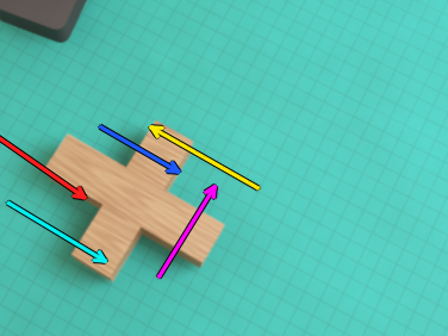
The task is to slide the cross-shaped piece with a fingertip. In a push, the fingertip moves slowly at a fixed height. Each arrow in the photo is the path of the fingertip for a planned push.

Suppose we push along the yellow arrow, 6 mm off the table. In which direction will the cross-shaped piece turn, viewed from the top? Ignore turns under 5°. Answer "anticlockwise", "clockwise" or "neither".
anticlockwise

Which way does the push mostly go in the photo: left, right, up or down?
left

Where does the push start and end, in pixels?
From (258, 188) to (151, 127)
